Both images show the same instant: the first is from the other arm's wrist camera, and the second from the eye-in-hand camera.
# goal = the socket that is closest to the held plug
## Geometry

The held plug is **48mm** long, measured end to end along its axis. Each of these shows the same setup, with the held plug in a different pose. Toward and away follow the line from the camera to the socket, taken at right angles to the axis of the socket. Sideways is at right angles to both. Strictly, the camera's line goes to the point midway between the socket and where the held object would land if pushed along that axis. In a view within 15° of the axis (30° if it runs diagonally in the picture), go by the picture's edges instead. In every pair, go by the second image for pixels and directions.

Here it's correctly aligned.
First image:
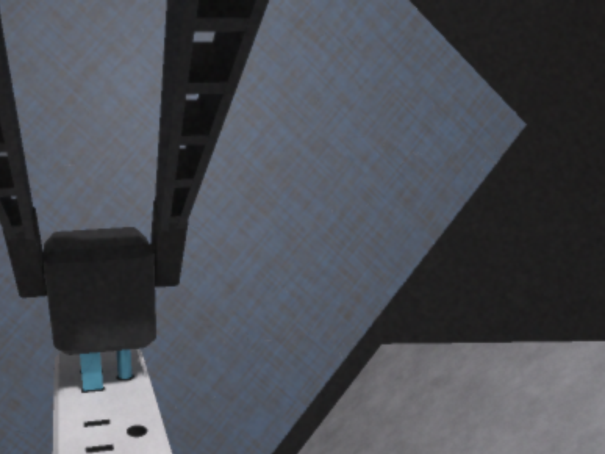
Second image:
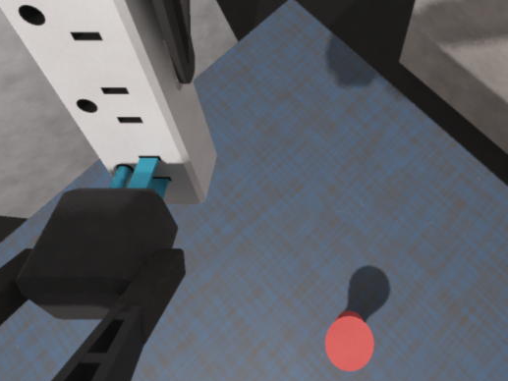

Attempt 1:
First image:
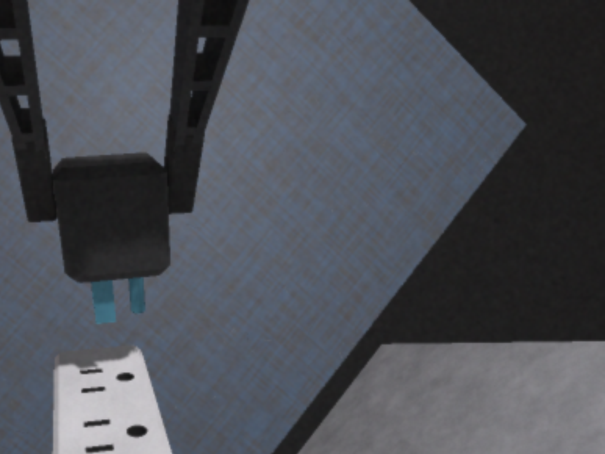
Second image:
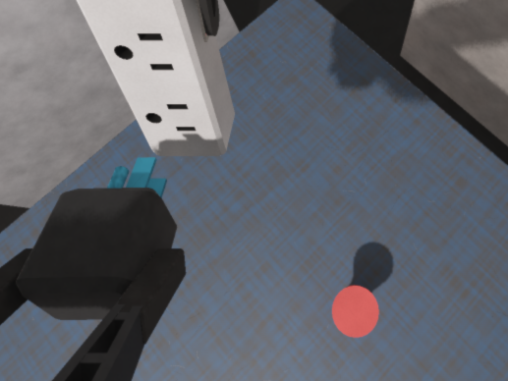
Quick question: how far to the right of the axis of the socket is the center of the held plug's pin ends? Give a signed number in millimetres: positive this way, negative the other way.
-3.1
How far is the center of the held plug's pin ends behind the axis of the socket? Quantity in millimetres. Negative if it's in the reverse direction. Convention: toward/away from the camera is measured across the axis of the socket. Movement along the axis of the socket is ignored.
+6.4
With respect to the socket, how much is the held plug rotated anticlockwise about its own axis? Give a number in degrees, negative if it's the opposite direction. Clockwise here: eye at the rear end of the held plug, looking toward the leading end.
0
